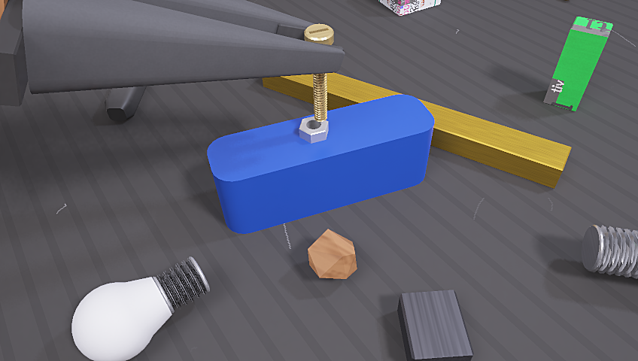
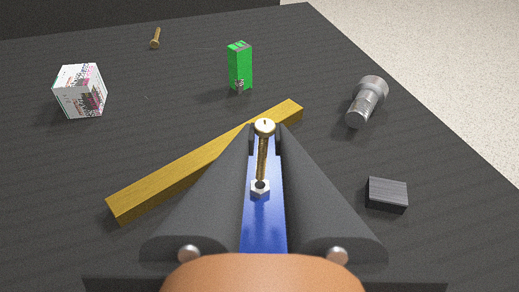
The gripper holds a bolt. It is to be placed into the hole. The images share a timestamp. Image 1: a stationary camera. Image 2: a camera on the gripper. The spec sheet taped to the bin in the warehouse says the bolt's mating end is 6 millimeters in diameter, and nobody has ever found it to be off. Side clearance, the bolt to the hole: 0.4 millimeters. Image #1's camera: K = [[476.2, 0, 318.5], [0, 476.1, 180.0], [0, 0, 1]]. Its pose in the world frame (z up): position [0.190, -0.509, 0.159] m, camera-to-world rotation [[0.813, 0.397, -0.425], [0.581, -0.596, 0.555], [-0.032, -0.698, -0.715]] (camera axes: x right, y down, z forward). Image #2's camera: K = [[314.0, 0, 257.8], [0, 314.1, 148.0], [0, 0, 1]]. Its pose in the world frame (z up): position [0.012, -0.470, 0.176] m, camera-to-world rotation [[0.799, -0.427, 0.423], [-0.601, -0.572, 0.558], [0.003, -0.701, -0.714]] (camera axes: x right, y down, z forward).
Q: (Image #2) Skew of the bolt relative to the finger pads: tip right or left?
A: left
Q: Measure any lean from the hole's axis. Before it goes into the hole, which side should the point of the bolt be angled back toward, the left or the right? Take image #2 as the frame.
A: It should be angled back toward the right.
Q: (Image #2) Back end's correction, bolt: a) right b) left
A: b
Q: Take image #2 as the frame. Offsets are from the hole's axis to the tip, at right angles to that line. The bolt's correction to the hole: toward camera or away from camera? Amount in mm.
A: Toward camera, 3 mm.
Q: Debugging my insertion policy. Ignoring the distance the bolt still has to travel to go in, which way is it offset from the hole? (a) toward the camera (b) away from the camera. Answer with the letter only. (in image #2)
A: b
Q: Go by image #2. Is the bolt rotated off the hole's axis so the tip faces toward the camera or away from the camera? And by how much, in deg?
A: 0 deg
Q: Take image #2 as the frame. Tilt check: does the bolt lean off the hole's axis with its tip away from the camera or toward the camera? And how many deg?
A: 0 deg
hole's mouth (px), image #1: (313, 124)
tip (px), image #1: (320, 118)
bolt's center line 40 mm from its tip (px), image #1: (319, 40)
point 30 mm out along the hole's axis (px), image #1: (310, 67)
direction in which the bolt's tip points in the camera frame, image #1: [0.02, 0.66, 0.75]
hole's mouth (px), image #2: (259, 184)
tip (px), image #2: (259, 177)
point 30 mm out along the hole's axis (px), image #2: (260, 151)
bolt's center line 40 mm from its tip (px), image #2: (264, 130)
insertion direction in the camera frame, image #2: [0.00, 0.70, 0.71]
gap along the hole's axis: 3 mm
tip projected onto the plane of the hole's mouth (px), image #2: (259, 180)
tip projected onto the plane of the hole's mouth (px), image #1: (320, 122)
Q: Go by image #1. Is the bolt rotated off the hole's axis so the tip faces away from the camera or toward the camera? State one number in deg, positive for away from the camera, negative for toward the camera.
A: +3
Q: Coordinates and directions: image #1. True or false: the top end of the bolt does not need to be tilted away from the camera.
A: False
